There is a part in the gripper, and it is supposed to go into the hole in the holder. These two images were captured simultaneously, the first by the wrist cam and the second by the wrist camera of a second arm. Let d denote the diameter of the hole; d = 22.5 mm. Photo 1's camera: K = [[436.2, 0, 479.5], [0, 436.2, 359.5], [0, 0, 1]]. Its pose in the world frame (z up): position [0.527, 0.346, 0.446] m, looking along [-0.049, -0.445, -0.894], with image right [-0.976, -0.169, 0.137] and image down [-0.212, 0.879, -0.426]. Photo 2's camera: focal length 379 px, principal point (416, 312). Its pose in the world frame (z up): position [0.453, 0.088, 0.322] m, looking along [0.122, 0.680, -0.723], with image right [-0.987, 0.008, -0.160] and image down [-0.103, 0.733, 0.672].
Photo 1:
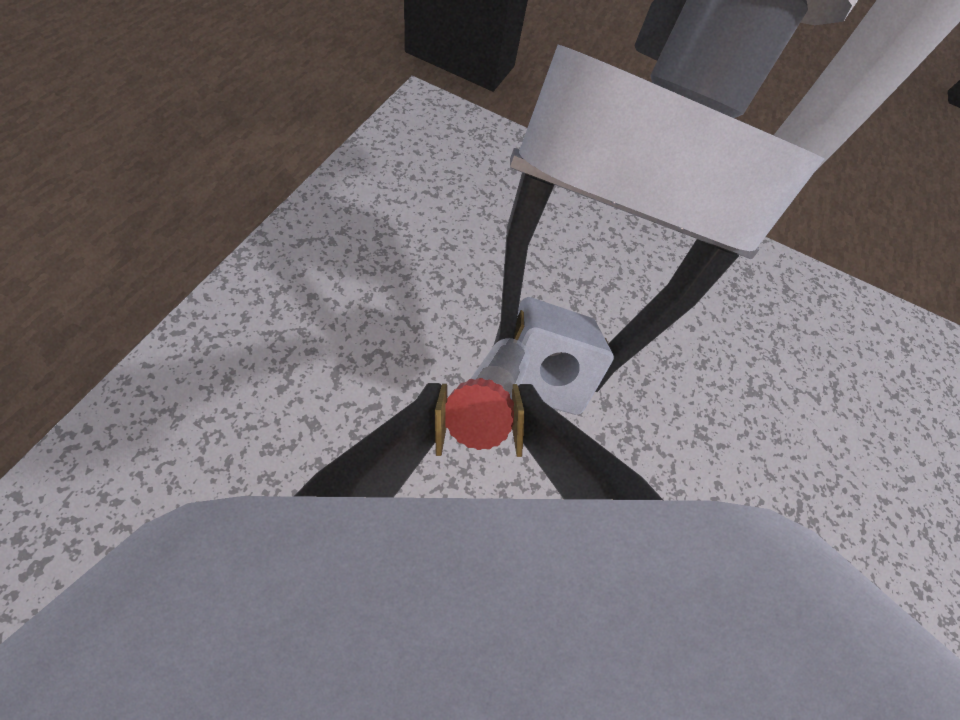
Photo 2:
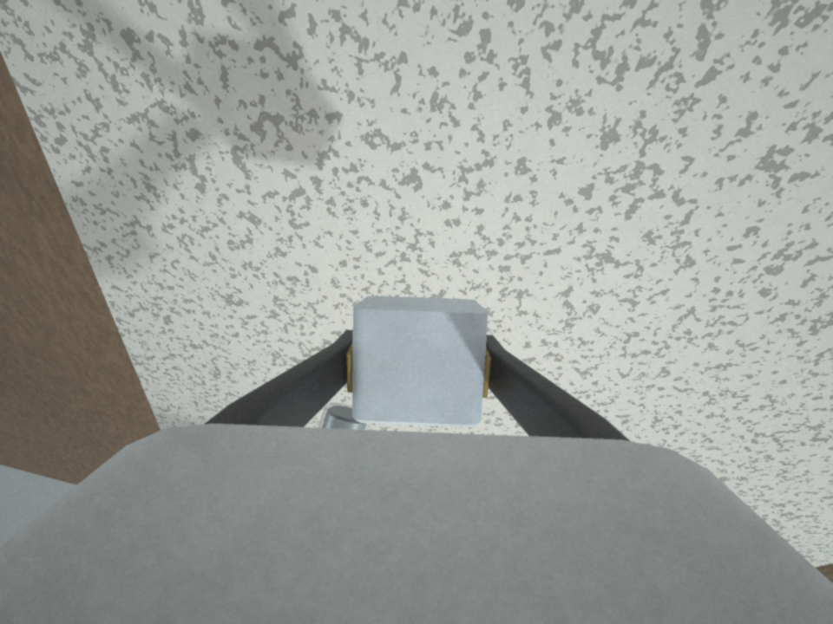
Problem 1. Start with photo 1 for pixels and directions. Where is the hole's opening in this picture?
(559, 369)
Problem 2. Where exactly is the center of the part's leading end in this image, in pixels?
(510, 357)
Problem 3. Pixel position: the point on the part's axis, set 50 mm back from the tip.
(492, 389)
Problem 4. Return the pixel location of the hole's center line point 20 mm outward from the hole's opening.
(565, 389)
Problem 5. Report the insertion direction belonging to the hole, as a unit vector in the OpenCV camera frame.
[0.01, -0.50, 0.87]
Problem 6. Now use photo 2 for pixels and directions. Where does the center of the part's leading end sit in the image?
(348, 411)
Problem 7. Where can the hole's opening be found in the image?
(416, 407)
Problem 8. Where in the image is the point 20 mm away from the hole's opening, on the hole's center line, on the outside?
(414, 449)
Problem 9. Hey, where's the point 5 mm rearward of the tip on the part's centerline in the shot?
(345, 421)
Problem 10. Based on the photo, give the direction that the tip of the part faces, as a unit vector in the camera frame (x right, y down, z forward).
[0.30, -0.96, -0.02]
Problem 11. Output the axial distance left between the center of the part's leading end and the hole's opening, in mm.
2.9 mm
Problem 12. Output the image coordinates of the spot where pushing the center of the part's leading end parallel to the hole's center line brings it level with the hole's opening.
(348, 405)
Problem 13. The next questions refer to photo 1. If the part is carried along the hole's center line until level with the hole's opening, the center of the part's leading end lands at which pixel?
(509, 354)
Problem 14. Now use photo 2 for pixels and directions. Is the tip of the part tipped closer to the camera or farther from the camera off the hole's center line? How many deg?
Farther, 6°
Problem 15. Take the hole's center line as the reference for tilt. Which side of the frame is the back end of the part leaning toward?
Left
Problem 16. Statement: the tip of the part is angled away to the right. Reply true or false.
true
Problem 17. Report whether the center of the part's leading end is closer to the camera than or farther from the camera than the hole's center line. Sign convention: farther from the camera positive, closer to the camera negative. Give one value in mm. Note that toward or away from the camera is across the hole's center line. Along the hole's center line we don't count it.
3.1
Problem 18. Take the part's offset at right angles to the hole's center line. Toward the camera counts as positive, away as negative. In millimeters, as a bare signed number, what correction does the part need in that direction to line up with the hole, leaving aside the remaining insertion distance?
3.1
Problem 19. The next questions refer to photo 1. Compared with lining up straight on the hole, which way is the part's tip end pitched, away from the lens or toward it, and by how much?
Away from the lens, 14°
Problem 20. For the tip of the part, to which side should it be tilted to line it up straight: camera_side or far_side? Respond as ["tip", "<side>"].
["tip", "camera_side"]
